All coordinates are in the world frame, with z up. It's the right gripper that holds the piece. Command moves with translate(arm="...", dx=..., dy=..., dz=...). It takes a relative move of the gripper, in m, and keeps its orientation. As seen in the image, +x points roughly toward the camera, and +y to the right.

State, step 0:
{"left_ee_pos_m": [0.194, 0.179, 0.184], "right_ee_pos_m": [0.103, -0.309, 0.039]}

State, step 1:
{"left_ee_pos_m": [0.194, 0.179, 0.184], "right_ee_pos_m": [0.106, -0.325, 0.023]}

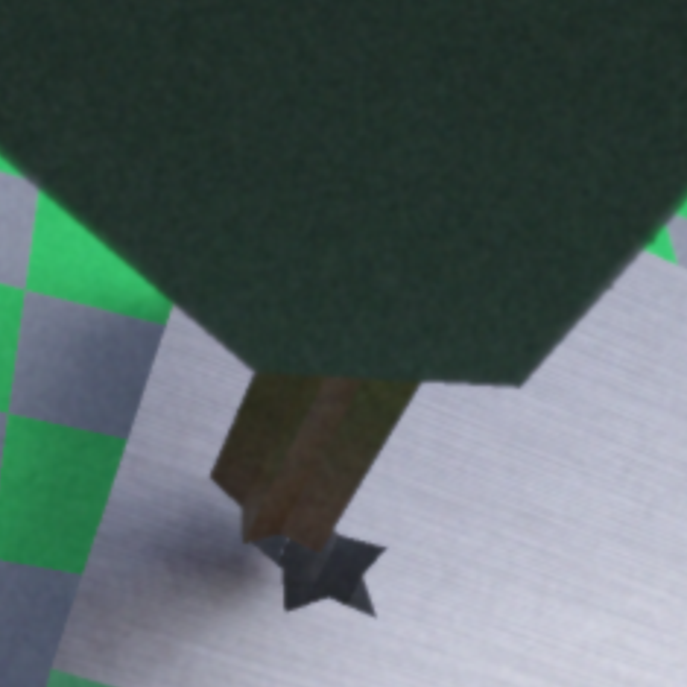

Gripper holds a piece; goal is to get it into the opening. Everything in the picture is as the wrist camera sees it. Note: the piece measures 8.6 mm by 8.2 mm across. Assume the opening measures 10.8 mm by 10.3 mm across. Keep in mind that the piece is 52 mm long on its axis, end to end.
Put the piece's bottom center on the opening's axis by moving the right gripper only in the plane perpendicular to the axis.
translate(arm="right", dx=0.000, dy=0.004, dz=0.000)
